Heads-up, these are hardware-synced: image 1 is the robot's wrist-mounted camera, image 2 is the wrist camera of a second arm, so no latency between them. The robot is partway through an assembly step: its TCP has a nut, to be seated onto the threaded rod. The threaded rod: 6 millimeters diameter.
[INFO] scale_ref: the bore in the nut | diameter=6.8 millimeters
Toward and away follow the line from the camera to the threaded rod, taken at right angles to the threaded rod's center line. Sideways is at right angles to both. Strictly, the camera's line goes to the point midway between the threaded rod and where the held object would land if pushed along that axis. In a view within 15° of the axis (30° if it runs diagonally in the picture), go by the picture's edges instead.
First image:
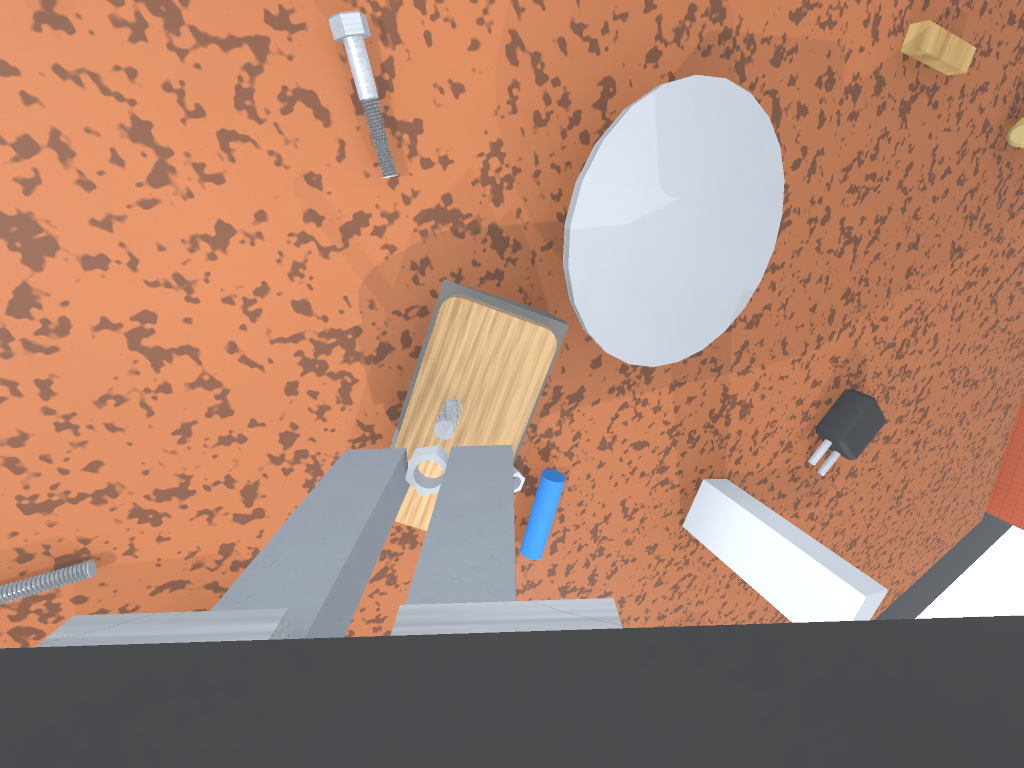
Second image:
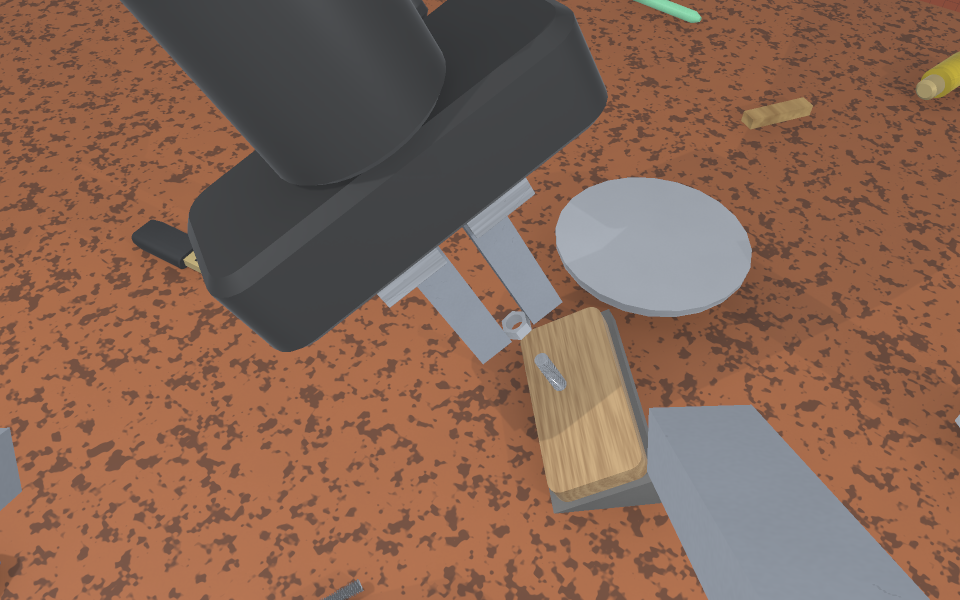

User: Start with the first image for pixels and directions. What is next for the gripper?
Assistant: It's lined up and straight, so slide it straight on.
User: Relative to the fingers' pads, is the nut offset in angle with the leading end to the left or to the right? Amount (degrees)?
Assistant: 0°
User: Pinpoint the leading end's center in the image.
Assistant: (432, 464)
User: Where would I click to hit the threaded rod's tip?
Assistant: (444, 430)
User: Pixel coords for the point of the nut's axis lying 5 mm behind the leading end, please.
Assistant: (428, 474)
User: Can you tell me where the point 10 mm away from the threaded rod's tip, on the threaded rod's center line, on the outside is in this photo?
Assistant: (438, 445)
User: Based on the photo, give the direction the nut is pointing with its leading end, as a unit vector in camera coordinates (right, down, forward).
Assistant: [-0.01, -0.25, 0.97]
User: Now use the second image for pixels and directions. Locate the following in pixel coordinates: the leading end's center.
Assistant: (519, 329)
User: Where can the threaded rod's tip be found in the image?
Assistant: (540, 358)
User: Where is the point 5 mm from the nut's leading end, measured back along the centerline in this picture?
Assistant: (514, 322)
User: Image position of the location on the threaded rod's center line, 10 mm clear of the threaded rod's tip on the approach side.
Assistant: (531, 345)
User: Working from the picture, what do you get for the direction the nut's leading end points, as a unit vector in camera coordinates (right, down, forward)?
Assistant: [0.44, 0.57, 0.69]
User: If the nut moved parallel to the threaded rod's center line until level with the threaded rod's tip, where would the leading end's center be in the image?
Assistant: (541, 358)
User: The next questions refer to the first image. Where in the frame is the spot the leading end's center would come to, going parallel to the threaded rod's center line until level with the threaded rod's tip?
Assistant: (444, 430)
